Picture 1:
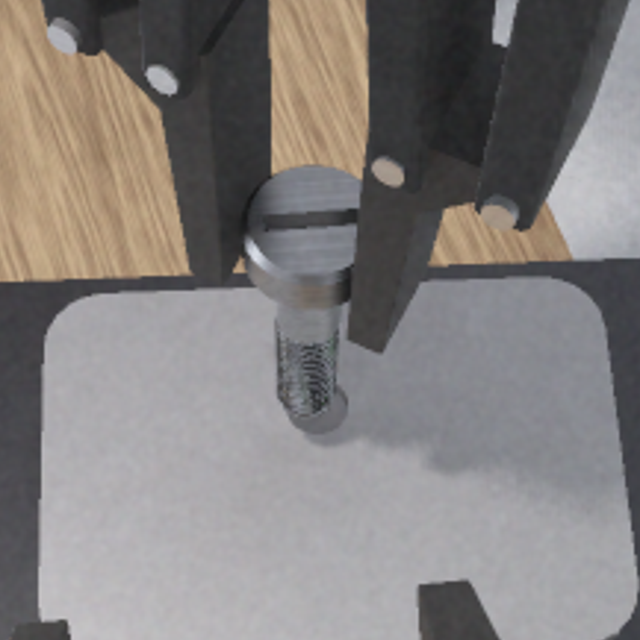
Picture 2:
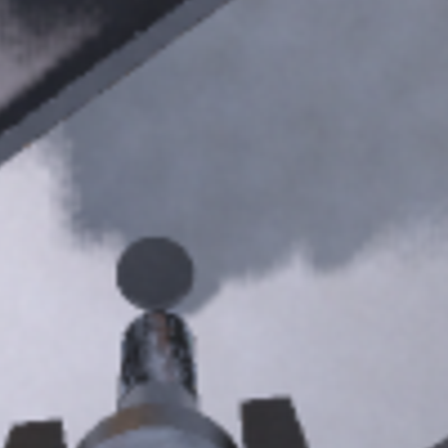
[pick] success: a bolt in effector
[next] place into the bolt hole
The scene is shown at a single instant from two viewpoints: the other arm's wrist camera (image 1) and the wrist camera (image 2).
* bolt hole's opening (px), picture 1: [317, 405]
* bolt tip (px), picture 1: [305, 393]
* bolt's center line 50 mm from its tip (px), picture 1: [311, 246]
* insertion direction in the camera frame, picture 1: [0.02, 0.30, 0.95]
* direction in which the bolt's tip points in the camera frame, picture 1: [0.02, 0.31, 0.95]
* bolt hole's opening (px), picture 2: [155, 274]
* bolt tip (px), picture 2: [158, 343]
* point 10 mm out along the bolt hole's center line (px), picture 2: [154, 294]
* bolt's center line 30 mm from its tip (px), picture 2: [157, 422]
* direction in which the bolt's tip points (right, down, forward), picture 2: [0.00, -0.43, 0.90]
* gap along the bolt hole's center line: 16 mm
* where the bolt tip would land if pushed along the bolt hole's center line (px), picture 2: [158, 308]
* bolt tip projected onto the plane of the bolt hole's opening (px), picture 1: [304, 429]
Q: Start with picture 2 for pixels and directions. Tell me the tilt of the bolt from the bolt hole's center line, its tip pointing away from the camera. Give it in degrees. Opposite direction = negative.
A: 0
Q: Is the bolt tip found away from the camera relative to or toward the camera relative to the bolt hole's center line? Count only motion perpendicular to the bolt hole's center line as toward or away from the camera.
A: away
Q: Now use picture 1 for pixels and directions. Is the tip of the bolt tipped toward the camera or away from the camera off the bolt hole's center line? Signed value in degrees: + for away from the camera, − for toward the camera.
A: 0
